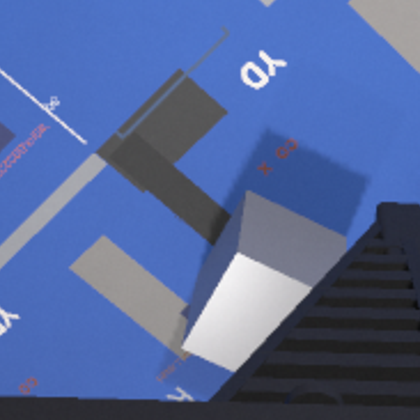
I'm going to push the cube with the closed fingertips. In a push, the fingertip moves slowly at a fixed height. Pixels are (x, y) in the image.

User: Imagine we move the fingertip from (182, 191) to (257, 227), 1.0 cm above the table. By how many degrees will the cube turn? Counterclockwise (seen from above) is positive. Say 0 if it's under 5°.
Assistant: -40
